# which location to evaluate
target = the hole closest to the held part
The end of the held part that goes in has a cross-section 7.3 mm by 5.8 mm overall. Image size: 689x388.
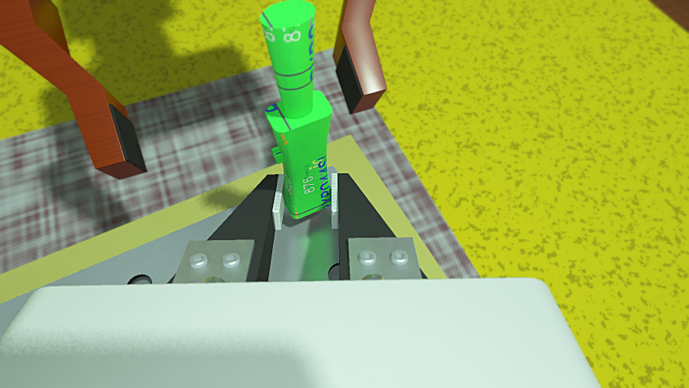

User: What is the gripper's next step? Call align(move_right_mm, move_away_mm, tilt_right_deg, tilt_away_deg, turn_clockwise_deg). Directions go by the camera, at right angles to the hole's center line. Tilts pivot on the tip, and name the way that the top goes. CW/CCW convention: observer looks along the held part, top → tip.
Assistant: align(-1.2, -0.4, 0, 0, -1)
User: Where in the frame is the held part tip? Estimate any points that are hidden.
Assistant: (310,210)
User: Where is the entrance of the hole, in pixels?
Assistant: (307,212)
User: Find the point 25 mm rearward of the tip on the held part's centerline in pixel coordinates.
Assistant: (305,169)
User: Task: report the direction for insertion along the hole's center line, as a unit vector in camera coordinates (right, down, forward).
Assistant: [-0.01, 0.53, 0.85]
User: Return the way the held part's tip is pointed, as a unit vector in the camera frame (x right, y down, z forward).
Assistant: [-0.01, 0.53, 0.85]
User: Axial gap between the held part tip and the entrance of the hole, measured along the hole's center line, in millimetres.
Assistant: 1.0 mm
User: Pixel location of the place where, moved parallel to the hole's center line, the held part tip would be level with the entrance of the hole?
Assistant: (310,211)
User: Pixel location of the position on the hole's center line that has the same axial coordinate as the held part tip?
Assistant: (306,211)
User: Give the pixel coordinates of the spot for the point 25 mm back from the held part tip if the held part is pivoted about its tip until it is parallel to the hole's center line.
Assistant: (305,169)
